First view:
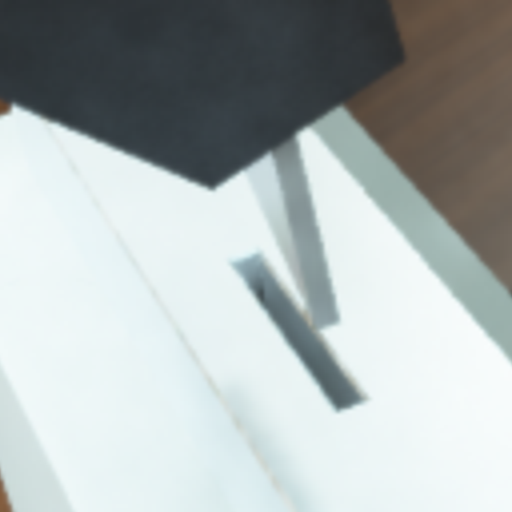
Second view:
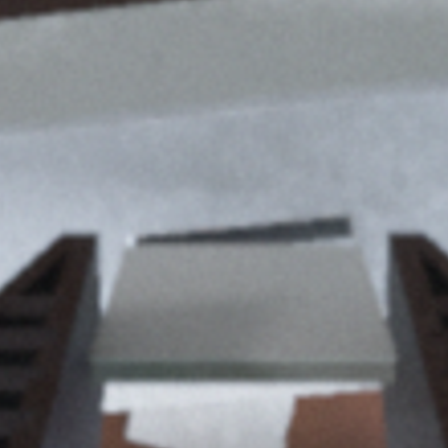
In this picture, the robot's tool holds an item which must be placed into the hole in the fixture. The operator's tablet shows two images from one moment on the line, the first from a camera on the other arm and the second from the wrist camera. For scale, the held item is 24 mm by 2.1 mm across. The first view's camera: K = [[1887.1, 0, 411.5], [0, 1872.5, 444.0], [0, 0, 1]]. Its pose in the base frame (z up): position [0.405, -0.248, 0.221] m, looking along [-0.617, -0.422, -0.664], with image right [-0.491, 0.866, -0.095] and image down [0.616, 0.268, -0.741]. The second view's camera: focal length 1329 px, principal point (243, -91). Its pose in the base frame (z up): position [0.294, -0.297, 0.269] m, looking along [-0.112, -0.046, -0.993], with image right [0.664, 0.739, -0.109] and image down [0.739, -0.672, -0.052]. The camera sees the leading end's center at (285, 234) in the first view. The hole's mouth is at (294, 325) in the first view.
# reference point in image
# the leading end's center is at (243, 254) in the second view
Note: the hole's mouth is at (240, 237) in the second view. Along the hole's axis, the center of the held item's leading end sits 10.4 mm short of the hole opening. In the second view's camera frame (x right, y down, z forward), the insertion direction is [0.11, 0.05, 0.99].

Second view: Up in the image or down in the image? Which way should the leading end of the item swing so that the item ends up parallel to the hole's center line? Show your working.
Leading end at (243, 254)
30 mm back along its center line: (243, 362)
If it were straight, that would be at (202, 332)
The difference has a component of 30.5 px down in the image
At about 12.91 px/mm, that's 30.5 / 12.91 = 2.4 mm
Its rear end leans asin(2.4 / 30) = 5° that way, so its leading end points up in the image
Final answer: Down
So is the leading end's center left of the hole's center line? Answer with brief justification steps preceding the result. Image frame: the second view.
Leading end at (243, 254), hole at (240, 237)
Gap along the axis ≈ 10.4 mm
Pushed straight in, it lands at (253, 235)
Its miss has a component of 12.9 px right
Scale that way ≈ 9.07 px/mm
Offset = 12.9 / 9.07 = 1.4 mm
Final answer: No
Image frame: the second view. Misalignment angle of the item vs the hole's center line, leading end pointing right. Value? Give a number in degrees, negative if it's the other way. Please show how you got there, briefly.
Leading end at (243, 254)
30 mm back along its center line: (243, 362)
If it were straight, that would be at (202, 332)
The difference has a component of 40.8 px right
At about 12.51 px/mm, that's 40.8 / 12.51 = 3.3 mm
Its rear end leans asin(3.3 / 30) = 6° that way, so its leading end points left
Final answer: -6
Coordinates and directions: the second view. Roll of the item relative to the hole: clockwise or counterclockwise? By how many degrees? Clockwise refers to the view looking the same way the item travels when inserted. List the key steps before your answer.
Across its leading end, its midline runs from (125, 254) to (361, 254)
Matched to the hole, that would run from (126, 268) to (360, 240)
So it's rolled about 7° clockwise
Final answer: 7° clockwise
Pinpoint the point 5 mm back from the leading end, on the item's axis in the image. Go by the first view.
(274, 188)
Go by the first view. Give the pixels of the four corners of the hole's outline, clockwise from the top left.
(230, 258), (255, 250), (365, 399), (337, 409)
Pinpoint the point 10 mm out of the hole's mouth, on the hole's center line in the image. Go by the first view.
(278, 230)
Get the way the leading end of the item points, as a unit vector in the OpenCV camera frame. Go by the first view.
[0.13, 0.65, 0.75]
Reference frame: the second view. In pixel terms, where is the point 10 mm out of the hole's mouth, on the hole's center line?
(229, 256)
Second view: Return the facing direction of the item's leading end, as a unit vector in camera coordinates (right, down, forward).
[0.00, -0.03, 1.00]
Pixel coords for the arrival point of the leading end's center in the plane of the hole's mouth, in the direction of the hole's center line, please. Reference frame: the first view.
(302, 333)
